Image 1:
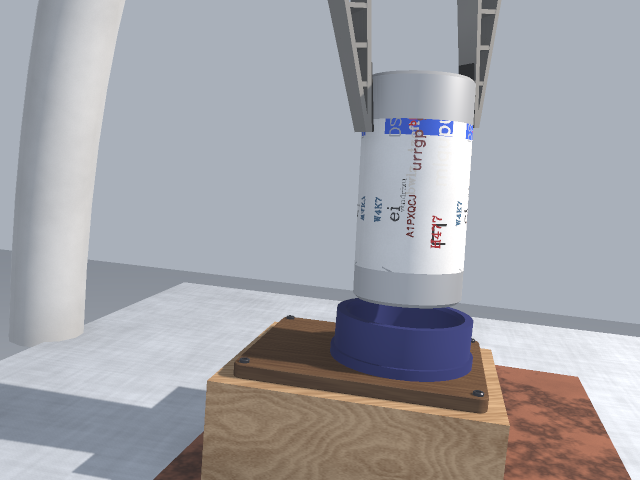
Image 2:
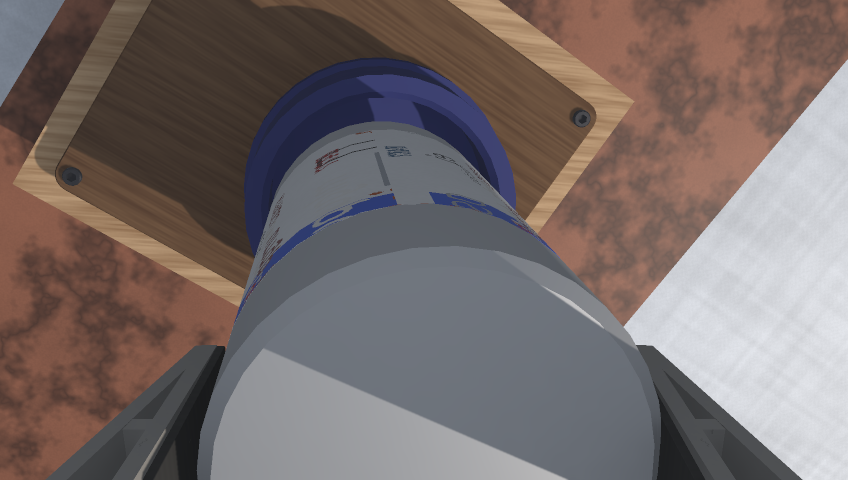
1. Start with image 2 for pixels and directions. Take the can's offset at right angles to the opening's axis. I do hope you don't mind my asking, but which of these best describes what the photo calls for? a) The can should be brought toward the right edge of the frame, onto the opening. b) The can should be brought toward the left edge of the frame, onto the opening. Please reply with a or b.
a
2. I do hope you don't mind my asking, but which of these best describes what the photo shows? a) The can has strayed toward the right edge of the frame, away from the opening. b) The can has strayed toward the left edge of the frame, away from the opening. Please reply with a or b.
b
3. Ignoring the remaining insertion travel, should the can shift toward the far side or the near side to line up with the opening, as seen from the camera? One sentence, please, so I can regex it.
It should shift toward the near side.
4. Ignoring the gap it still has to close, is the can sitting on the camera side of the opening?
No
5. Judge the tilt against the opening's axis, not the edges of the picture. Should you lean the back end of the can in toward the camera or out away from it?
away
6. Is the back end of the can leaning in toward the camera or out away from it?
toward
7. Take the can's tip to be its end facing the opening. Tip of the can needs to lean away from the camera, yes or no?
No
